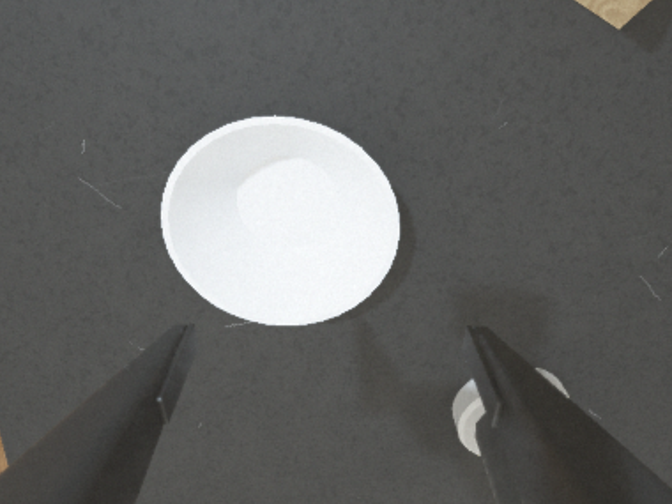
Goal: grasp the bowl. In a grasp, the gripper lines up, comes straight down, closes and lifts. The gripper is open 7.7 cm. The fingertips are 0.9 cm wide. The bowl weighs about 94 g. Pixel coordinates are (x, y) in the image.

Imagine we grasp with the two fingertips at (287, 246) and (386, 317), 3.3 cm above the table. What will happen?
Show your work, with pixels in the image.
Way in: clear.
The fingers overlap it by 0.8 cm from their tips.
Width at the pads: 1.0 cm
Once gripped, the pads press on it about 20° from head-on.
Weight: about 94 g
Center of mass: (285, 214), 5.8 cm horizontally from the middle of where it's gripped
That's more twist than the pads can resist.
Answer: It swings in the fingers, since they grip too far from its center of mass.
